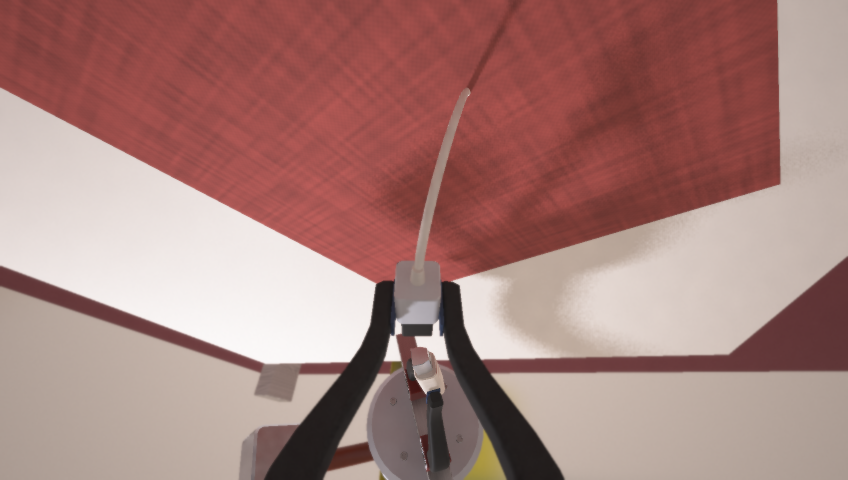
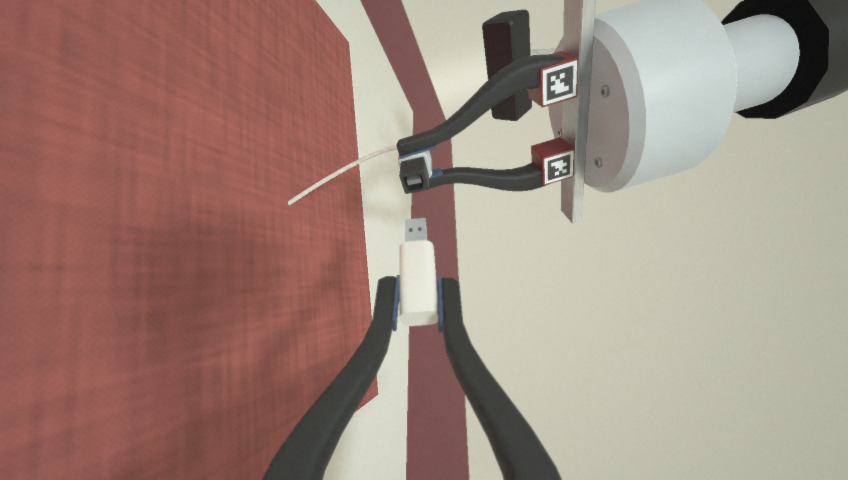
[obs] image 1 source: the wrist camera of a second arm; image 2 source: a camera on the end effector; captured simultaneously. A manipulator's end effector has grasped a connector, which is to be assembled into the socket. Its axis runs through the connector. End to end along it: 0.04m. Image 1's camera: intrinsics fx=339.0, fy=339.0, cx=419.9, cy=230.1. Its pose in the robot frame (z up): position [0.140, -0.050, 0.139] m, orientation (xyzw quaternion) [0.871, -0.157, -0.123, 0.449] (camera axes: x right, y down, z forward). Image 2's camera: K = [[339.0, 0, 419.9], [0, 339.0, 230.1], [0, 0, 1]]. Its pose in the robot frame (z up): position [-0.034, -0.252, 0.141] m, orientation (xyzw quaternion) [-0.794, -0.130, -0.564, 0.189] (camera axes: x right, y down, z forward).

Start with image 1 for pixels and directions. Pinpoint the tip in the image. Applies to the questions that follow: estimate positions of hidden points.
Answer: (419, 355)

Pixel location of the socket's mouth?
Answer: (417, 321)

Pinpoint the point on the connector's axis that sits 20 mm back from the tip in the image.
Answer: (427, 371)

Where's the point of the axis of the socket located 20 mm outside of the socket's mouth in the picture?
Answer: (417, 343)

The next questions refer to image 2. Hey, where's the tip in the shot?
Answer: (415, 224)

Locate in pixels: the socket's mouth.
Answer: (414, 182)

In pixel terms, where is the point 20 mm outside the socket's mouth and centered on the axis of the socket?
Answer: (412, 208)

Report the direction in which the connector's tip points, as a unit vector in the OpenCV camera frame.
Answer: [-0.03, -0.78, 0.63]

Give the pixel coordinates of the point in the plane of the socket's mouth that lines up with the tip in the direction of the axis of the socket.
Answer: (417, 184)

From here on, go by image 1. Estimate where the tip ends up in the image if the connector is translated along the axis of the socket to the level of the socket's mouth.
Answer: (420, 325)

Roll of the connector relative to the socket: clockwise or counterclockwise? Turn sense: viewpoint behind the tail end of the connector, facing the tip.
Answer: clockwise

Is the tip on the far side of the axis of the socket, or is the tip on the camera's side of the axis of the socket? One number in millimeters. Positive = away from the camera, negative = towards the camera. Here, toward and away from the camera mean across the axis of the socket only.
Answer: -1.3

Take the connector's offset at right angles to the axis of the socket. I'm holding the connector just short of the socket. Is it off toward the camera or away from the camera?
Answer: It's off toward the camera.

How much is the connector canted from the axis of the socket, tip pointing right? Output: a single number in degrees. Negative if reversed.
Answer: -12

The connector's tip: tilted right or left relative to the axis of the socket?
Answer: left

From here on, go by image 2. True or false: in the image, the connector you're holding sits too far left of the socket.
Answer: False

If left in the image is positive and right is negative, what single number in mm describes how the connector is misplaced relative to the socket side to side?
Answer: -1.6 mm

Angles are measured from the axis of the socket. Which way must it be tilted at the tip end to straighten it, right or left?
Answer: right

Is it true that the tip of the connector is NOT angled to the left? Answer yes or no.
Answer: no
